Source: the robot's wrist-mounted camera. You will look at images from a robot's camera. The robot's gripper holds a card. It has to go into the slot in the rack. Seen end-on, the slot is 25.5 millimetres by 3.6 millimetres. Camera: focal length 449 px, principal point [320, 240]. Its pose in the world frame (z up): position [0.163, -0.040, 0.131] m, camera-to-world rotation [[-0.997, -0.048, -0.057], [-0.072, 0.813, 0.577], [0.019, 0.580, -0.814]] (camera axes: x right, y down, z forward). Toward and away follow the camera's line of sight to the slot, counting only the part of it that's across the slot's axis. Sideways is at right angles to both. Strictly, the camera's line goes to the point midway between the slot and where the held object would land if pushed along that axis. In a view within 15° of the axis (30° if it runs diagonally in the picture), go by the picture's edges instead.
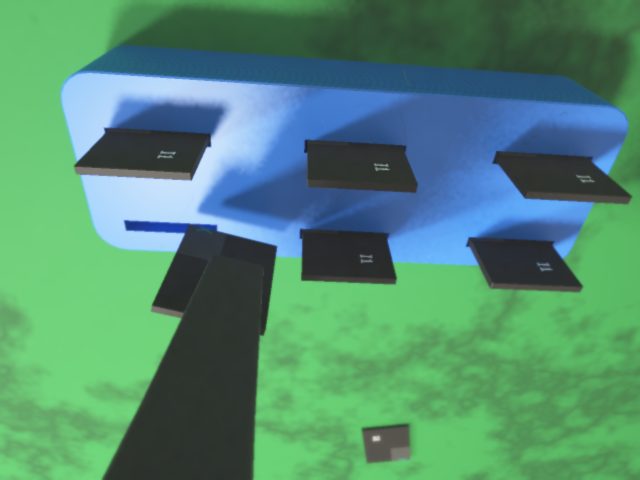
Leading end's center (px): [233, 237]
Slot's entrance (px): [171, 227]
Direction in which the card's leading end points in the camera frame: [0.00, -0.56, 0.83]
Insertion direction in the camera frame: [-0.02, -0.58, 0.81]
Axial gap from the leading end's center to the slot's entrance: 5.4 mm
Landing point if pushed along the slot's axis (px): [236, 226]
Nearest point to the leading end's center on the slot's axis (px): [166, 238]

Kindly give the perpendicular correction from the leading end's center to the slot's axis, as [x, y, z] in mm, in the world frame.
[18.0, 1.5, 0.0]

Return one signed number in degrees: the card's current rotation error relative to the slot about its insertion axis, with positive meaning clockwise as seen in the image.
13

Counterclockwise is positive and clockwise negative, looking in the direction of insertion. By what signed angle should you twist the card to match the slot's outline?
+13°

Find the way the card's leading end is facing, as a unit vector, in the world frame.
[-0.02, 0.03, -1.00]

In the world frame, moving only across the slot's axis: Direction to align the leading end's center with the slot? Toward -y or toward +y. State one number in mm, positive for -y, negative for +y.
-1.5

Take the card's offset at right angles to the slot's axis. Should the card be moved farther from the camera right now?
Yes

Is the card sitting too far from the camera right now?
No

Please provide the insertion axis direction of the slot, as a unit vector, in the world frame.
[0.00, 0.00, -1.00]
